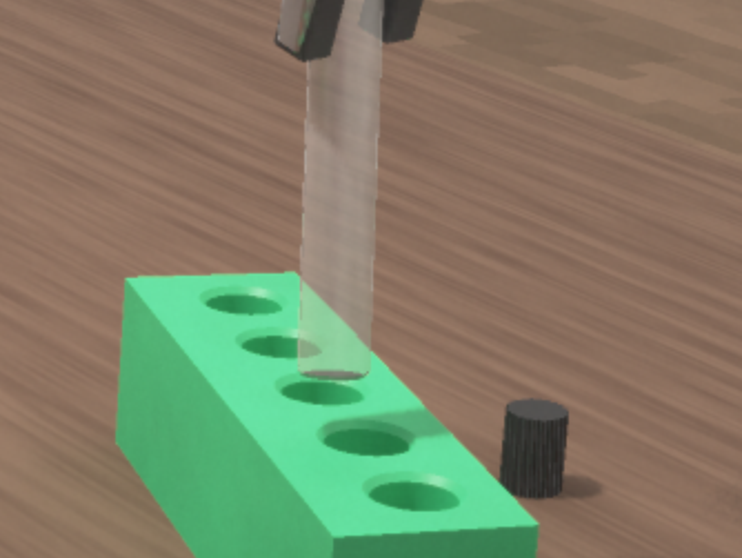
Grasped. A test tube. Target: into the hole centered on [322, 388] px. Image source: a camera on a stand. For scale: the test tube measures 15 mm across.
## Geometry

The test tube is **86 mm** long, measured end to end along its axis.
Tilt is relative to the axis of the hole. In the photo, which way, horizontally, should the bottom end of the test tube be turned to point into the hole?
Left
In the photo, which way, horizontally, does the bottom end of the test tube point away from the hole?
Right
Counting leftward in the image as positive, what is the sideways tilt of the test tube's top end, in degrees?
2.3°
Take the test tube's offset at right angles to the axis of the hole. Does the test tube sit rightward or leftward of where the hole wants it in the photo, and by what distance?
Rightward, 2.0 mm
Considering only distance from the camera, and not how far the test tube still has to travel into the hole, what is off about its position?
It is too close to the camera
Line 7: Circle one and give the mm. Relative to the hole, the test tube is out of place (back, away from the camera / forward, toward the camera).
Forward, toward the camera, 25.6 mm
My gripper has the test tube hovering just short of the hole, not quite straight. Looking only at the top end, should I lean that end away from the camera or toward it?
Toward the camera.
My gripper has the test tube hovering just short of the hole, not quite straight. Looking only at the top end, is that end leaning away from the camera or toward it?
Away from the camera.
